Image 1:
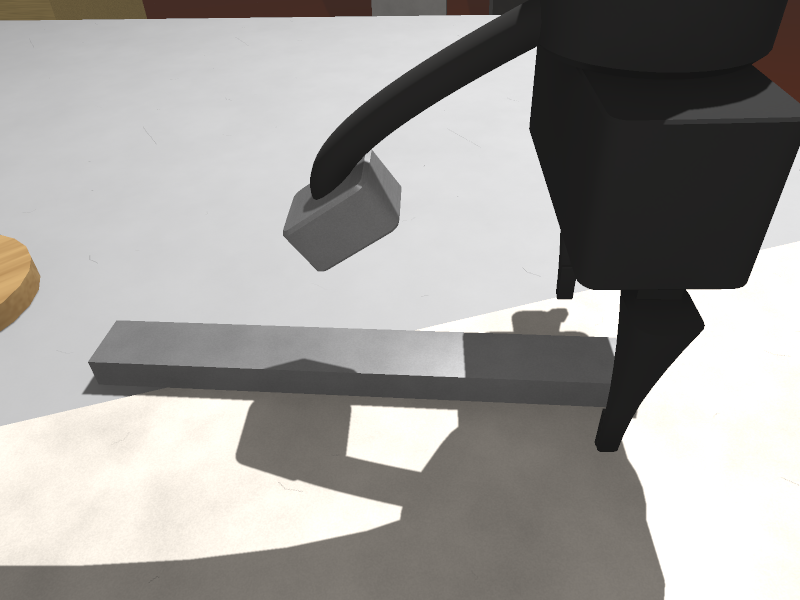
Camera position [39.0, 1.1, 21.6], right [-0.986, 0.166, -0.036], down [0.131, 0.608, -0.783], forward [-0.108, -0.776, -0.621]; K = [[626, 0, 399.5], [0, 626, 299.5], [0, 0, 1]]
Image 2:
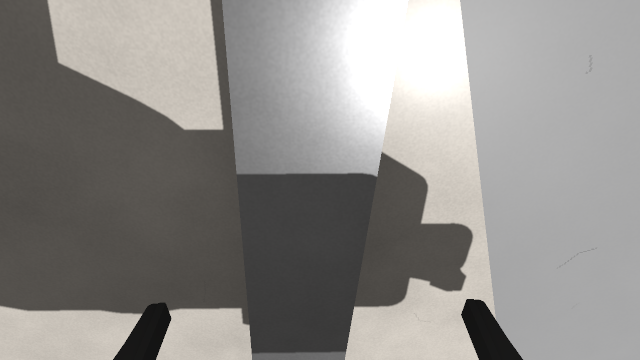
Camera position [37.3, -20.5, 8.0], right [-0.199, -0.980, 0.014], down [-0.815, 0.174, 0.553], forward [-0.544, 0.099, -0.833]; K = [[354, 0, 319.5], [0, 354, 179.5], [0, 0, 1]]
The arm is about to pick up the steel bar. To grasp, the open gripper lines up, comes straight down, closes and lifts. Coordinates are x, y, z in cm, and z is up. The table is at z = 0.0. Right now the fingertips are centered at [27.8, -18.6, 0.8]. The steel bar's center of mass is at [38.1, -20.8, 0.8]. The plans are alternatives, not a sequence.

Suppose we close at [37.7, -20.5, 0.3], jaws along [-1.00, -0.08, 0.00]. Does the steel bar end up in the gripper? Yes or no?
No

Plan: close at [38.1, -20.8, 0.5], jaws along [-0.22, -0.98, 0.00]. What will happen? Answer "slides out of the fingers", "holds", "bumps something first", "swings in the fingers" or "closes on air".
holds

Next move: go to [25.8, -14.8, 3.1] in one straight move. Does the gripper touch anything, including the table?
No

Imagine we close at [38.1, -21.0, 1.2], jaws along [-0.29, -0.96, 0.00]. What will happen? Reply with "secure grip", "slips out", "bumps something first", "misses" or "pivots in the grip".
secure grip

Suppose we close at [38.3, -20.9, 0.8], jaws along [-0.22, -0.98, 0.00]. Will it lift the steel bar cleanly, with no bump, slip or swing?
Yes.

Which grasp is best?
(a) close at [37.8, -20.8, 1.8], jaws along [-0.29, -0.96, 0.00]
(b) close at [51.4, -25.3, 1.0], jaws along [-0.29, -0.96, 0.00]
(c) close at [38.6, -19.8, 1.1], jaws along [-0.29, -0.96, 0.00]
(c)

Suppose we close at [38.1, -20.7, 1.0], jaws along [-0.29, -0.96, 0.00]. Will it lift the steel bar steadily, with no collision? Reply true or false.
true

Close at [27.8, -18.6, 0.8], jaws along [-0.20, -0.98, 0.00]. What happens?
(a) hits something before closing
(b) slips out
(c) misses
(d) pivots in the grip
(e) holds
d

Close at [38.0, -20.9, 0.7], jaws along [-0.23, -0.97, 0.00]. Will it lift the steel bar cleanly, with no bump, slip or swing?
Yes

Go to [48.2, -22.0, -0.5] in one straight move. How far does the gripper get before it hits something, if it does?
About 12.6 cm
